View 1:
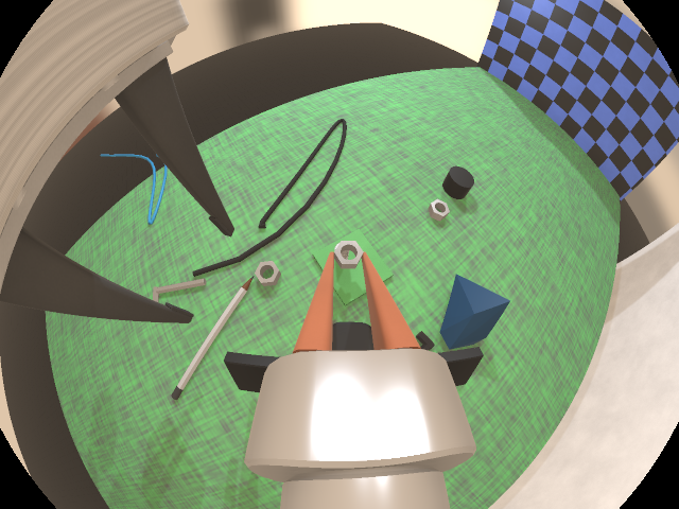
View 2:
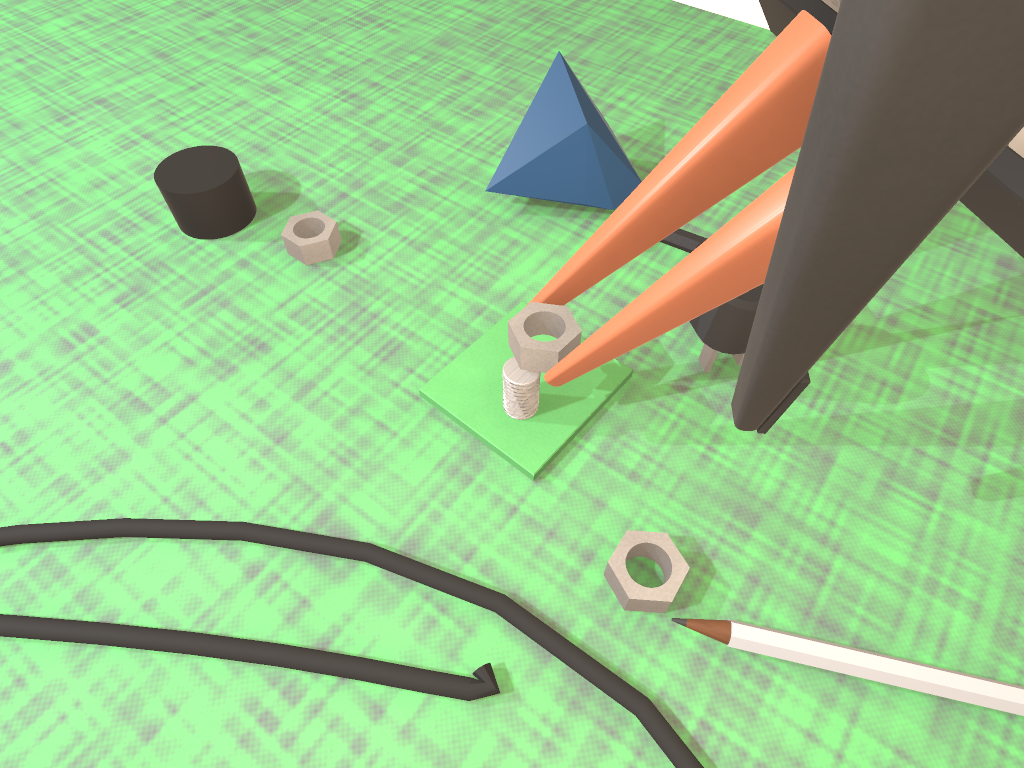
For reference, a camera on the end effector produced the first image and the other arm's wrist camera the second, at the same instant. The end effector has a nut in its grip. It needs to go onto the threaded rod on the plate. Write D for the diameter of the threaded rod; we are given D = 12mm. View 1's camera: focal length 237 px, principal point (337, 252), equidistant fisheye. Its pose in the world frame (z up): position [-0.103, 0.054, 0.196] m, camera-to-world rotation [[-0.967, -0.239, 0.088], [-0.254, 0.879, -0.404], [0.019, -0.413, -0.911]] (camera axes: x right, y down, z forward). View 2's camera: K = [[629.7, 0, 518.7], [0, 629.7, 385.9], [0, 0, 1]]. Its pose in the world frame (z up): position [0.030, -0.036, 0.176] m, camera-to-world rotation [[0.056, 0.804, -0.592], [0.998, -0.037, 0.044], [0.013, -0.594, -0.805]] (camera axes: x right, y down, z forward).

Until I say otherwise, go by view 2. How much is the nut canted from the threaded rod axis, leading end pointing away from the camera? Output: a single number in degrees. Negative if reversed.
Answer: -3

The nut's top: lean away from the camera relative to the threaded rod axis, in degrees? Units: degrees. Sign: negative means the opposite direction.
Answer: 3

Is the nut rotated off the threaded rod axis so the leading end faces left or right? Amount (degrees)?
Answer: 1 degree right

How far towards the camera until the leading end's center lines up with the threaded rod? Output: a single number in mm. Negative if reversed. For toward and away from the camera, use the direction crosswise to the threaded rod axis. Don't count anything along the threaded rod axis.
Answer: 6.8

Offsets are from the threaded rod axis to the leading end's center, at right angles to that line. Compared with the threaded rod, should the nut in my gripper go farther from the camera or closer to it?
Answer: It should go closer to the camera.
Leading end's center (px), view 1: (347, 257)
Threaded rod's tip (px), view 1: (342, 248)
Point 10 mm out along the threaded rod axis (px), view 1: (342, 243)
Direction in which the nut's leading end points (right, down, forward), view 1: [-0.07, 0.41, 0.91]
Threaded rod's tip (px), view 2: (521, 369)
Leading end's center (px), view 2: (543, 349)
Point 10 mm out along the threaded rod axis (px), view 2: (522, 348)
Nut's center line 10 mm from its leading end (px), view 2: (544, 326)
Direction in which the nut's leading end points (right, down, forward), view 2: [0.00, 0.63, 0.77]
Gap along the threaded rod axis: 1.8 mm
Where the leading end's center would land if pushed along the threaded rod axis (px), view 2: (543, 353)
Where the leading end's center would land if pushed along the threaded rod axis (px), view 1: (347, 258)

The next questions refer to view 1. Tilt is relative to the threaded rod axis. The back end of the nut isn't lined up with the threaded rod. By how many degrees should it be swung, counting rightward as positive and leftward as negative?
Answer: -3°

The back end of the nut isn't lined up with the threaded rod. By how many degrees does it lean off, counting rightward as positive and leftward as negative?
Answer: +3°

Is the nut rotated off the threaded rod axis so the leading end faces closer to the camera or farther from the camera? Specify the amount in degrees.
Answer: 0 degrees
